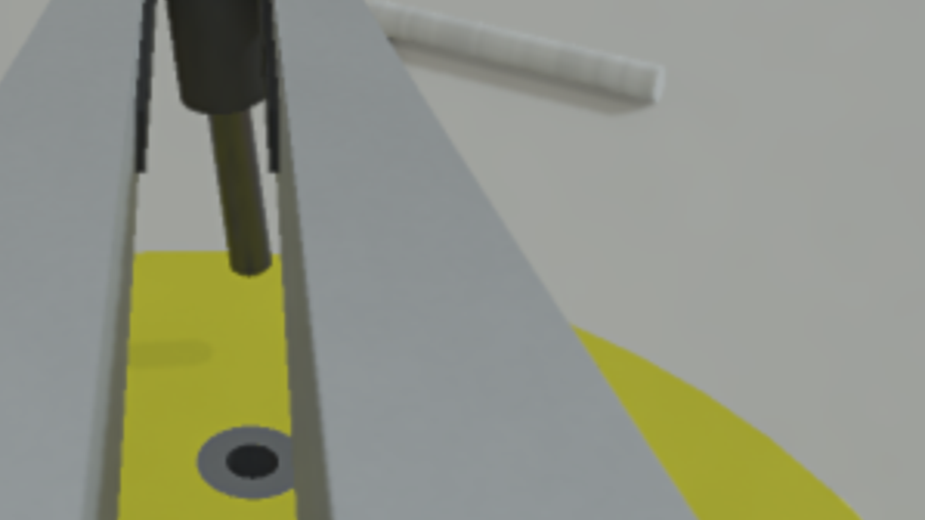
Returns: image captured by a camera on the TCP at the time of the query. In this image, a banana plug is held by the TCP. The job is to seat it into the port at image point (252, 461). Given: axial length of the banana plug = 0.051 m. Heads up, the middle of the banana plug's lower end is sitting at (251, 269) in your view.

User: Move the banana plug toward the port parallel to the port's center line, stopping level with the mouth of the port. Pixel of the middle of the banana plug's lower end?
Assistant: (251, 348)
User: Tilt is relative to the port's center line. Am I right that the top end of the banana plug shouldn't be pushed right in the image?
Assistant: No
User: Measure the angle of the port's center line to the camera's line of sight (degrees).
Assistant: 52
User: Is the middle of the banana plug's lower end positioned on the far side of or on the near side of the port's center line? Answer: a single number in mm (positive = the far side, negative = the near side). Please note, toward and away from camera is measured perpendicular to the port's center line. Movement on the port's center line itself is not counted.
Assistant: 16
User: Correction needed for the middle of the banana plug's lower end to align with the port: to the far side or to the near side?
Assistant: near side
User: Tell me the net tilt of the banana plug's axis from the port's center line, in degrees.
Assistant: 8
